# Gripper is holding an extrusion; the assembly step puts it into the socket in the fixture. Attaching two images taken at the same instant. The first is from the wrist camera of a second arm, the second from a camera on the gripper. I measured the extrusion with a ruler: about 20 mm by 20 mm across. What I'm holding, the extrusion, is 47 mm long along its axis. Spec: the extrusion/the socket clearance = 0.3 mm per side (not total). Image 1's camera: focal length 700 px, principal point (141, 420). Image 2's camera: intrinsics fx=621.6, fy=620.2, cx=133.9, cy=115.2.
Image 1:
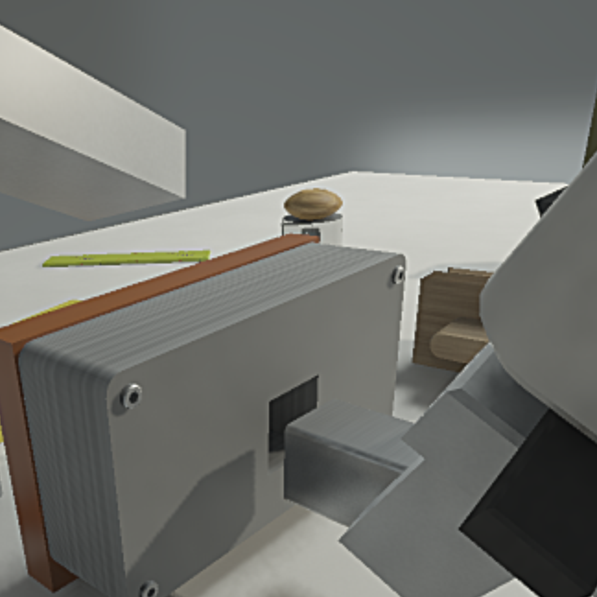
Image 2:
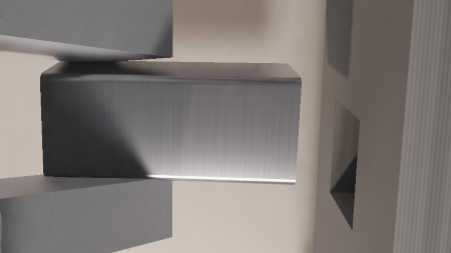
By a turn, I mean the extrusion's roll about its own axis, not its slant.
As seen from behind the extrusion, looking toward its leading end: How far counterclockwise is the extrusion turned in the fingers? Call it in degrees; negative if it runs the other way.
-13.2
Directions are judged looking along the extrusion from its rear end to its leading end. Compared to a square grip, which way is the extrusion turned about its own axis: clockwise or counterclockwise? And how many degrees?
Clockwise, 13.2°
